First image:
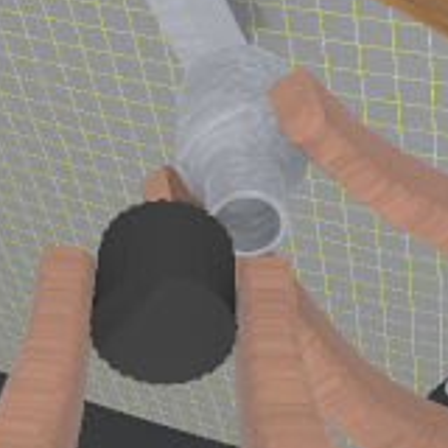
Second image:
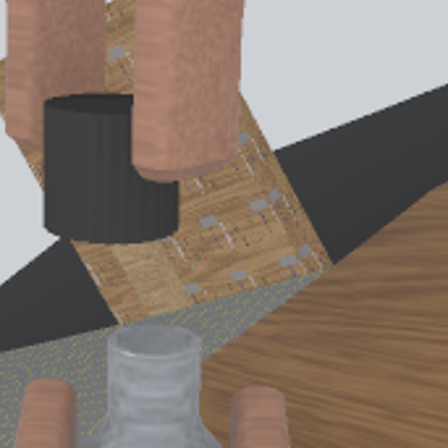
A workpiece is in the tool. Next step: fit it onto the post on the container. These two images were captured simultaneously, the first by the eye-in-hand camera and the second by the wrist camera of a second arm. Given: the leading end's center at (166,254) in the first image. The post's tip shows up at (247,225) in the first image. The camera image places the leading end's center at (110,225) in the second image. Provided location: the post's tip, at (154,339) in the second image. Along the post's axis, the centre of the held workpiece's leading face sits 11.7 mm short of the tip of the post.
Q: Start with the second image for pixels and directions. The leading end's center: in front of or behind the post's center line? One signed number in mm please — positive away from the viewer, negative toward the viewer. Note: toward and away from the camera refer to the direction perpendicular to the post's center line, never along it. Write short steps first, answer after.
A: The second image: leading end at (110,225), post at (154,339)
The first image: leading end at (166,254), post at (247,225)
Let g be the gap along the axis, d the offset away from the second image's camera, and s the offset to the right in the second image
s ≈ -5.7 mm
In the second image it looks 14.5 mm out along the axis: 0.93 g + 0.36 d + 0.01 s = 14.5
In the first image it looks 3.2 mm out along the axis: 0.57 g - 0.65 d - 0.5 s = 3.2
Solving: g = 11.8 mm, d = 9.8 mm
So: +9.8
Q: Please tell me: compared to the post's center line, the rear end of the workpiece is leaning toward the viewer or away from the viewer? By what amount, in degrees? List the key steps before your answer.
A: Leading end at (110,225)
10 mm back along its center line: (112,149)
If it were straight, that would be at (112,149)
The difference has a component of 0.0 px away from the viewer
At about 1.57 px/mm, that's 0.0 / 1.57 = 0.0 mm
Its rear end leans asin(0.0 / 10) = 0° that way
So: 0°
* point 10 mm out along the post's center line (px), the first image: (249,267)
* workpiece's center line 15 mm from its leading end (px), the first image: (163,327)
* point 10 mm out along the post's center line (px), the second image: (156,262)
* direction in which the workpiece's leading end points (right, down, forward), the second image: [-0.03, 1.00, 0.04]
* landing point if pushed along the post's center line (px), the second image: (109,311)
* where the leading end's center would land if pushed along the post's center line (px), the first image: (168,204)
